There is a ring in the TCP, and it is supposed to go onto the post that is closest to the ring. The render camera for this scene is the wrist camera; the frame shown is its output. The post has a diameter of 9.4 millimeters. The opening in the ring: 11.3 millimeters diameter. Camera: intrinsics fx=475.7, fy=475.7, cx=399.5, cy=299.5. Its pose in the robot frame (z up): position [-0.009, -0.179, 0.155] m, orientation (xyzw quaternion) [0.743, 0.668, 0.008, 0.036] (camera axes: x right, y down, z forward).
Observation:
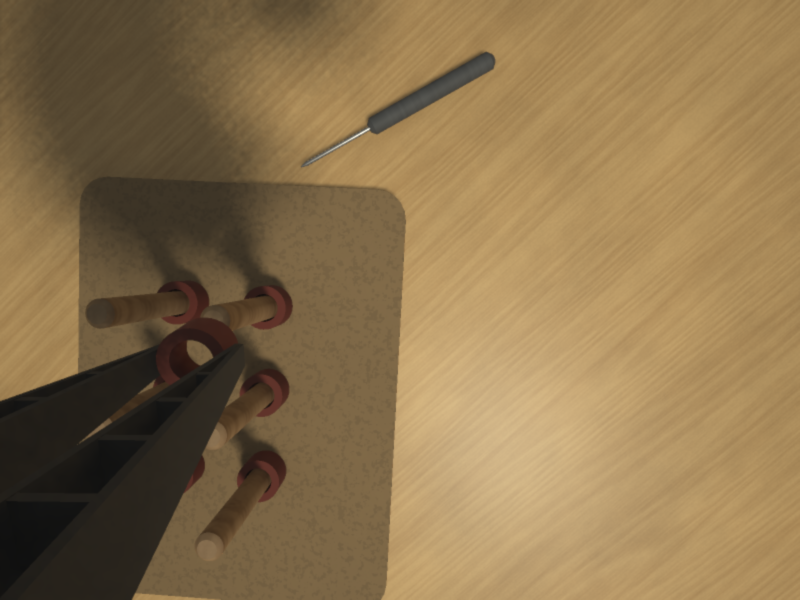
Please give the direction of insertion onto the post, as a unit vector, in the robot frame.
[0.00, 0.00, -1.00]
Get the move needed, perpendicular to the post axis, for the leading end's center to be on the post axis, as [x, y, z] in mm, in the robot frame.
[-6.7, -2.2, 0.0]
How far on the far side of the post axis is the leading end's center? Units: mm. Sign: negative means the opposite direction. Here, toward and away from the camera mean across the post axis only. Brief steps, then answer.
Leading end at (207, 347), post at (213, 320)
Gap along the axis ≈ 10.9 mm
Pushed straight on, it lands at (223, 341)
Its miss has a component of 2.8 px toward the camera
Scale that way ≈ 3.23 px/mm
Offset = 2.8 / 3.23 = 0.9 mm
Answer: -0.9
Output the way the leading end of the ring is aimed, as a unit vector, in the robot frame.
[-0.15, -0.06, -0.99]
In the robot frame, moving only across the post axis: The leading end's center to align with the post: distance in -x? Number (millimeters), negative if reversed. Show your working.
Move down in the image ≈ -7.0 mm, along [0.98, 0.19, 0.00]
Move away from the camera ≈ 0.9 mm, along [0.19, -0.98, 0.00]
x: -7.0 × 0.98 + 0.9 × 0.19 = -6.7 mm
Answer: 6.7
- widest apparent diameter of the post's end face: 21 px
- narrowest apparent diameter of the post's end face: 20 px
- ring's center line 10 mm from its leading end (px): (193, 359)
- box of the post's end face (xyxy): [202, 310, 223, 331]
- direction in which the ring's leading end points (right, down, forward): [-0.04, -0.21, 0.98]
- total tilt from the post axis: 9°
